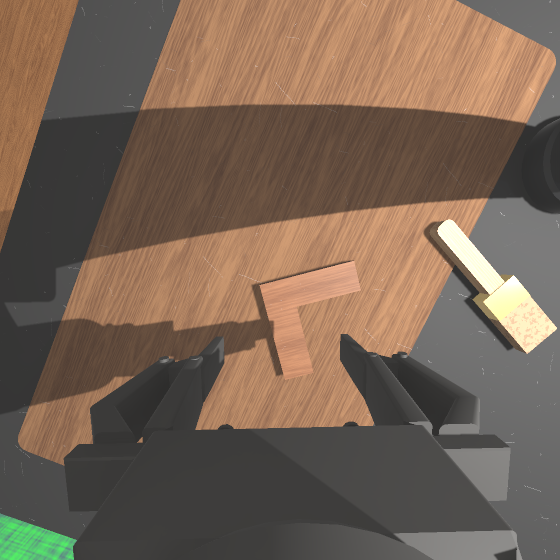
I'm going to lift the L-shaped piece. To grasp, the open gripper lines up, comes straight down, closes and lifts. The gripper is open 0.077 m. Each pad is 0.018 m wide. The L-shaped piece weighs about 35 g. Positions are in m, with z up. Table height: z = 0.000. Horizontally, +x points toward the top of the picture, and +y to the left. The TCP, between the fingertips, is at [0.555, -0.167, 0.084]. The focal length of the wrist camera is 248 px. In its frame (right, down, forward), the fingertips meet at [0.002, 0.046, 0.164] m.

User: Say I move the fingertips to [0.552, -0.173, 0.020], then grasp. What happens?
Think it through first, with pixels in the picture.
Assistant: Open fingertips: [244, 326] and [328, 325]
Their height above the table: 0.020 m
Way in: clear.
Between the pads: nothing. They close 0.007 m short of it.
Answer: The fingers miss it, and close on air.
